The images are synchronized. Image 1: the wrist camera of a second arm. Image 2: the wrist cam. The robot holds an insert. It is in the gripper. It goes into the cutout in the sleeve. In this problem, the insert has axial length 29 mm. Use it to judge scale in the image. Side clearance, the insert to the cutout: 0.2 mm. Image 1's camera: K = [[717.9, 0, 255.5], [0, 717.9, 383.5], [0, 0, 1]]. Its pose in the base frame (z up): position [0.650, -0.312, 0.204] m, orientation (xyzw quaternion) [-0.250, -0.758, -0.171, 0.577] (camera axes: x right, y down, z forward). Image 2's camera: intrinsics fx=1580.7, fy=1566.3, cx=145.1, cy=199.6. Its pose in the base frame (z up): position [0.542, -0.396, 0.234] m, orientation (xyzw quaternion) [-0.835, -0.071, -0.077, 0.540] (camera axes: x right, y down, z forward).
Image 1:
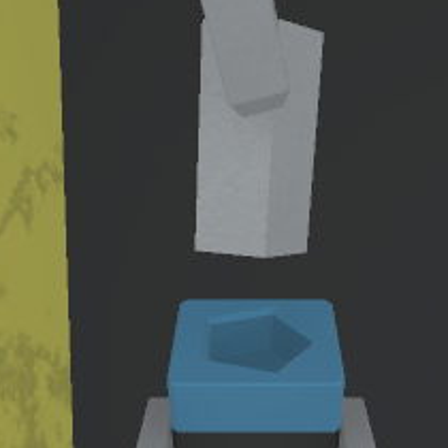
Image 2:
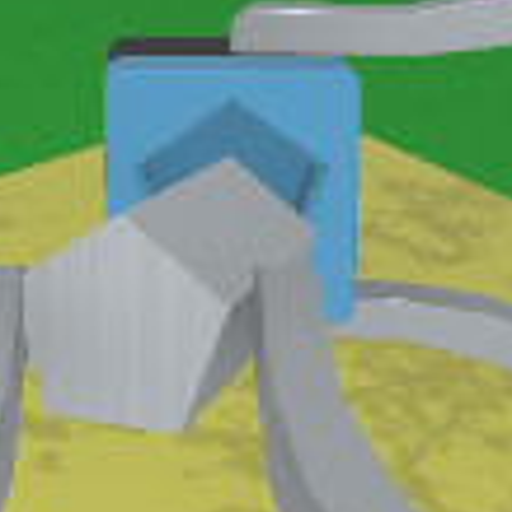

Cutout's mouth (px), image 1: [255, 337]
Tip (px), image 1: [246, 248]
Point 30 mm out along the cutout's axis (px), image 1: [255, 141]
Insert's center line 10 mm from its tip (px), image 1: [250, 176]
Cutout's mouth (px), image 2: [231, 199]
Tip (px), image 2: [224, 251]
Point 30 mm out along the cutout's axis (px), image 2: [253, 289]
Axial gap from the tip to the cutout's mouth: 0.0142 m
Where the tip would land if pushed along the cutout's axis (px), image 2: [217, 212]
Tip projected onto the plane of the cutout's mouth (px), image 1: [247, 332]

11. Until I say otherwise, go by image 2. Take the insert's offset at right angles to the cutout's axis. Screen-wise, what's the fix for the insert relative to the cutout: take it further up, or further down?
Take it further up on the screen.

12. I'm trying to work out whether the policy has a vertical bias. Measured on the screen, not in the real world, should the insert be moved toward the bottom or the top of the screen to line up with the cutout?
Top

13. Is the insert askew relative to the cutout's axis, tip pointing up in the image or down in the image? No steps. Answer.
Down

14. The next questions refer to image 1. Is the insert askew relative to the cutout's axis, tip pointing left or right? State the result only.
Left

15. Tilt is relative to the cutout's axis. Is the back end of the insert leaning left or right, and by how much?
Right, 3°
